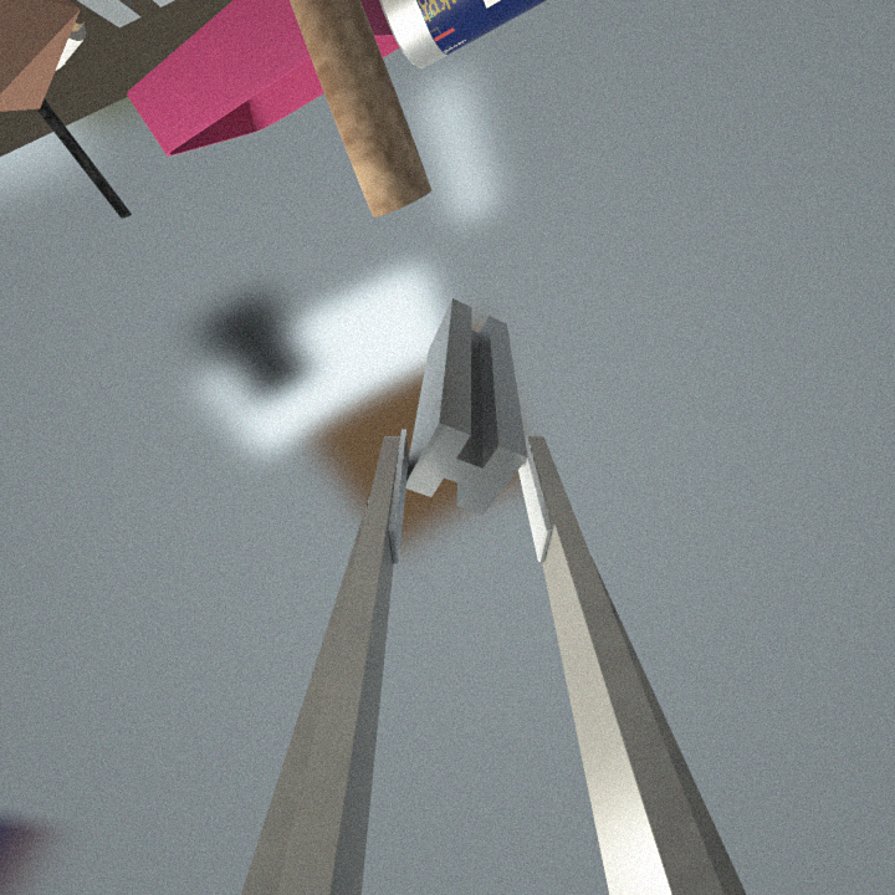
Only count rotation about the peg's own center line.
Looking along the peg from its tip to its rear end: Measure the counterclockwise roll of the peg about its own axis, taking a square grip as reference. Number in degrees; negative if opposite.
24.2
